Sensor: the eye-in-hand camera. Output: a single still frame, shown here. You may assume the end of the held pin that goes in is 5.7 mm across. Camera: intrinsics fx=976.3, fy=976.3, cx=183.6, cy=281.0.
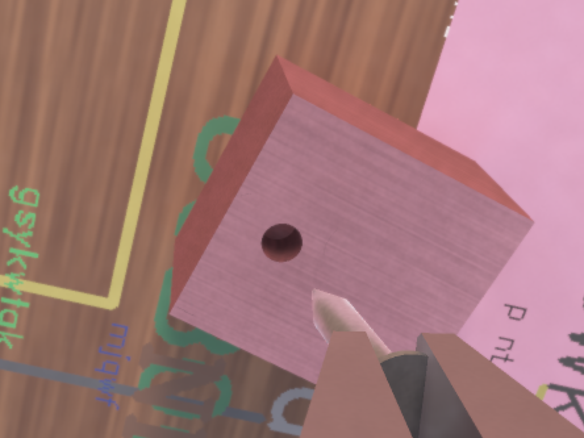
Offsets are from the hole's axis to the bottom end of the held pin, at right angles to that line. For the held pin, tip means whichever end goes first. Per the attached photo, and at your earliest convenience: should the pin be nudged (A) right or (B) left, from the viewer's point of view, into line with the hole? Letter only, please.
B
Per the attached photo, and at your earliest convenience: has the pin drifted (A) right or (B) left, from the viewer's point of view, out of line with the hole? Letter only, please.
A
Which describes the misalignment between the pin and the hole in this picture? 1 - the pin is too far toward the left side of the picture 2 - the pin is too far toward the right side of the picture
2
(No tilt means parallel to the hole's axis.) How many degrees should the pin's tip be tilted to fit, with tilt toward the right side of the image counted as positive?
11°
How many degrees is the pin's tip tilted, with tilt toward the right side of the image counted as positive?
-11°
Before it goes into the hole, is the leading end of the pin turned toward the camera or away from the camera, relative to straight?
toward
